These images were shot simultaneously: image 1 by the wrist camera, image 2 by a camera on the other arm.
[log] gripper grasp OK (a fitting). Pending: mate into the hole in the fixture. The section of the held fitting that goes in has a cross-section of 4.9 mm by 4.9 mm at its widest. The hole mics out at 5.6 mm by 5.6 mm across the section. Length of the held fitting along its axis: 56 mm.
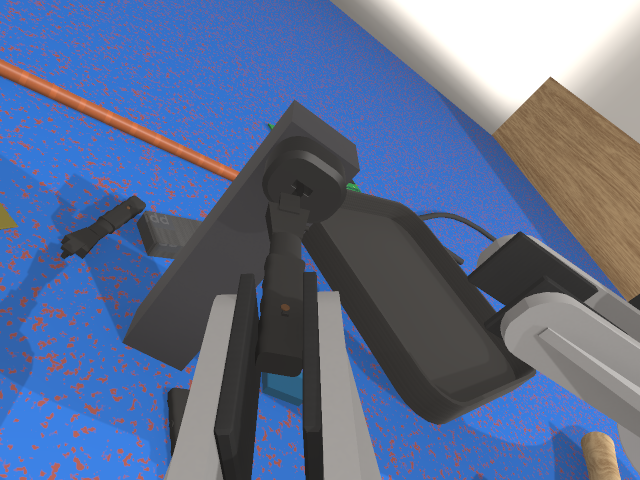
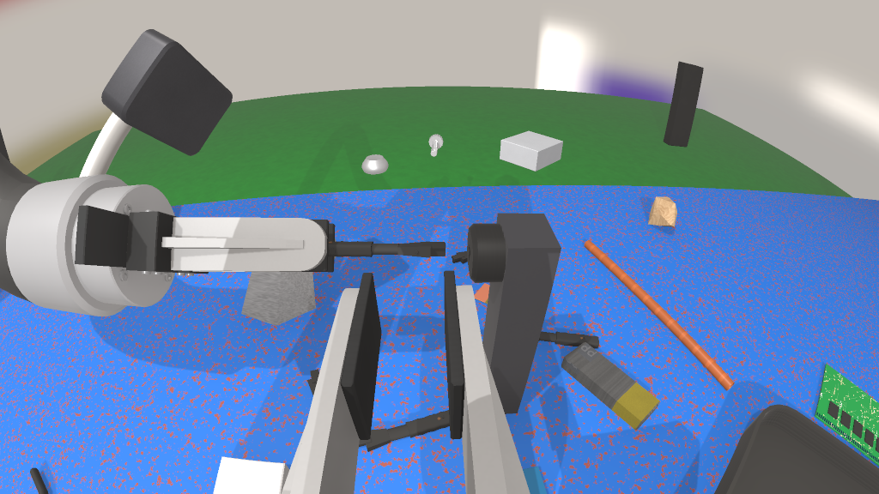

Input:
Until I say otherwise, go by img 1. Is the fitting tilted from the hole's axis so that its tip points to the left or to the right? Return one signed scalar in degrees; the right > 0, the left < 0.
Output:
-1
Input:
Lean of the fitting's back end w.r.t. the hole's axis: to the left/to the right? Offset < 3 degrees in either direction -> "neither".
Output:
neither
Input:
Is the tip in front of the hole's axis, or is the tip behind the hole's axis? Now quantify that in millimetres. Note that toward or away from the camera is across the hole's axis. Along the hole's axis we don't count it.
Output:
In front, 1.7 mm
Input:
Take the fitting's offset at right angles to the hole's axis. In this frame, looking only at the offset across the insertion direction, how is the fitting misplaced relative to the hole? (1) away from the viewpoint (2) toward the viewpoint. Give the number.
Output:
2
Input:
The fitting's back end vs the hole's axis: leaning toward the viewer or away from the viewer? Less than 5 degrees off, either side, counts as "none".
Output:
none
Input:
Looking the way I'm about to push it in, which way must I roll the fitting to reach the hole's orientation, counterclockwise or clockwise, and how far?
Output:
Clockwise, 22°.
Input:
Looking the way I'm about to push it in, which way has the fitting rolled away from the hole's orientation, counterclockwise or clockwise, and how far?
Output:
Counterclockwise, 22°.
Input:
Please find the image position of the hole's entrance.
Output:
(298, 192)
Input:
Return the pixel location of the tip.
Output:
(288, 202)
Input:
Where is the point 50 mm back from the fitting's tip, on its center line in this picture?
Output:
(280, 340)
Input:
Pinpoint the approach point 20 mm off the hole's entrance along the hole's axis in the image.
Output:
(296, 231)
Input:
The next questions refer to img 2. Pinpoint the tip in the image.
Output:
(445, 249)
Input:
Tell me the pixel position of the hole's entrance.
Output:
(469, 254)
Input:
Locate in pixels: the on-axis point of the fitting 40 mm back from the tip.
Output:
(341, 248)
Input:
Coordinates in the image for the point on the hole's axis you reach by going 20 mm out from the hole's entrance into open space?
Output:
(416, 254)
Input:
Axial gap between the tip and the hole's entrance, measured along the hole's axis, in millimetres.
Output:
8.9 mm
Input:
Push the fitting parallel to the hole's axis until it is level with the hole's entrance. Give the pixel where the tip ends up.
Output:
(468, 249)
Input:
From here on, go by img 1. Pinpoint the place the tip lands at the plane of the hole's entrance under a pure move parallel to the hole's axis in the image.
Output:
(289, 186)
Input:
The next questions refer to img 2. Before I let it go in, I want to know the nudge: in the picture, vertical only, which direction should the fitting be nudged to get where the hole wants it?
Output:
Down
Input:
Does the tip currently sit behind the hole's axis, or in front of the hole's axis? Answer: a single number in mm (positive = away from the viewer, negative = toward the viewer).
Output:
2.5
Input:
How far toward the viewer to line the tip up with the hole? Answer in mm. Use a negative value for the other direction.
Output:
2.5
